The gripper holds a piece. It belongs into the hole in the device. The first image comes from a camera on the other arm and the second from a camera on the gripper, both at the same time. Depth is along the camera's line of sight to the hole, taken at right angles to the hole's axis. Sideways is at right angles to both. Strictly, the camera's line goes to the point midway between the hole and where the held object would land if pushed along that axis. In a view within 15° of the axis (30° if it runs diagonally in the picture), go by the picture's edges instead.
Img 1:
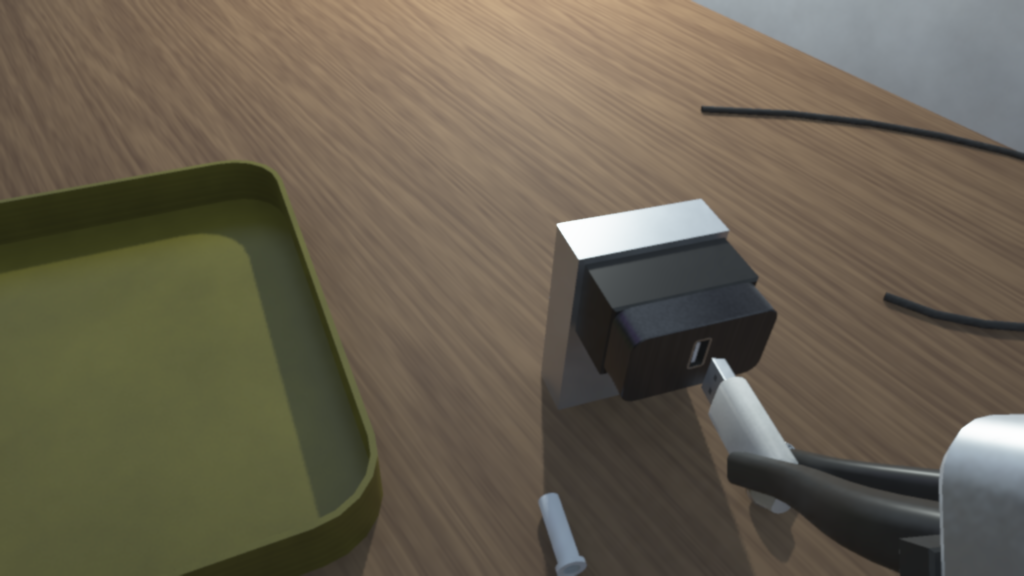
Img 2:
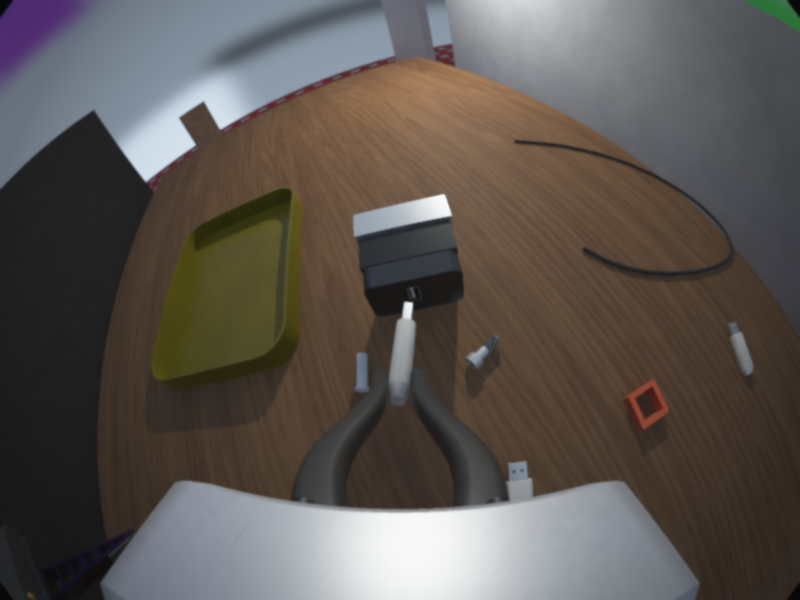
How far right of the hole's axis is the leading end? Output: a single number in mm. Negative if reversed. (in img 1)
-0.1
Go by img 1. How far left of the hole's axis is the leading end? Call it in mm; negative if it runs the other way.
0.1
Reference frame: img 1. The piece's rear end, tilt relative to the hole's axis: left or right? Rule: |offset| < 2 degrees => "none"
Left
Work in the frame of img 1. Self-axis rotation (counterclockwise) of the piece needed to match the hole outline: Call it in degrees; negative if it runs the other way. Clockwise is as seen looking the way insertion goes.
9
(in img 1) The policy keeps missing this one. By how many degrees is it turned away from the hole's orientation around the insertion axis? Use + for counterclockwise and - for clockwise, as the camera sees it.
-9°
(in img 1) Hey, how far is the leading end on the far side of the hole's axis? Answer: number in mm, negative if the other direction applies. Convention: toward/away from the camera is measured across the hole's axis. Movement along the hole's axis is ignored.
-7.1
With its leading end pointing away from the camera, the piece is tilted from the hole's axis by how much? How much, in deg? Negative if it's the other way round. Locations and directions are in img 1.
14
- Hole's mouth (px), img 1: [699, 353]
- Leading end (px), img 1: [712, 373]
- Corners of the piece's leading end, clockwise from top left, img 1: [711, 358], [725, 358], [713, 387], [700, 387]
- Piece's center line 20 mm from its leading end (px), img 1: [737, 416]
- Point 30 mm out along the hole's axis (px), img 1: [747, 422]
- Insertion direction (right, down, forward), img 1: [-0.32, -0.65, 0.69]
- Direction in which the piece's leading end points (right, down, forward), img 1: [-0.14, -0.54, 0.83]
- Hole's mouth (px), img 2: [414, 293]
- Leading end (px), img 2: [408, 309]
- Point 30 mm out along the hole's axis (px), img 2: [422, 341]
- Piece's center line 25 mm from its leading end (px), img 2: [403, 350]
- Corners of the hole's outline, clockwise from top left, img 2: [408, 288], [417, 286], [420, 298], [411, 300]
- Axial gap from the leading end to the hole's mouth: 13.1 mm
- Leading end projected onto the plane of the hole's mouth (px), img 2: [405, 289]
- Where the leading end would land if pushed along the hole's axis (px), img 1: [692, 344]
